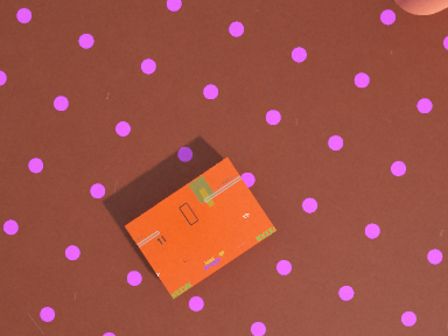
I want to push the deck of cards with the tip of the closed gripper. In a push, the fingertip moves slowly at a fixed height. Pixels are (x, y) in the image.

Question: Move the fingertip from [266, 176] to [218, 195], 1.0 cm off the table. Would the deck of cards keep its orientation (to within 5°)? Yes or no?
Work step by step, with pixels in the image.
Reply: In the image, it goes mostly left.
The center of mass is at [199, 227].
The push's line passes above the center of mass.
Pushing left, above the center of mass, turns it counterclockwise.
Answer: No
